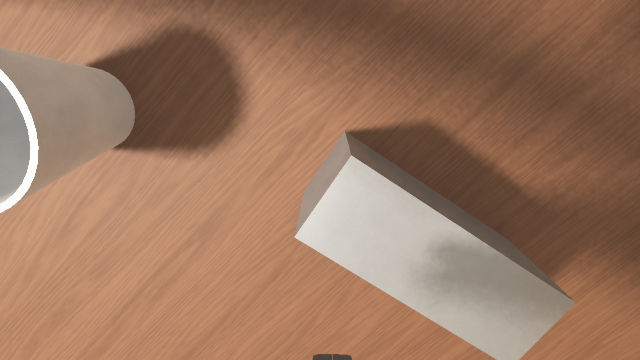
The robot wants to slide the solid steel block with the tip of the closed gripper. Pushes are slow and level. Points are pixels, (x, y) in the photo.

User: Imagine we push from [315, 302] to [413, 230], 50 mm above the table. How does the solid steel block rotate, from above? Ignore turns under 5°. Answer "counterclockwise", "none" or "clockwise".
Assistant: clockwise
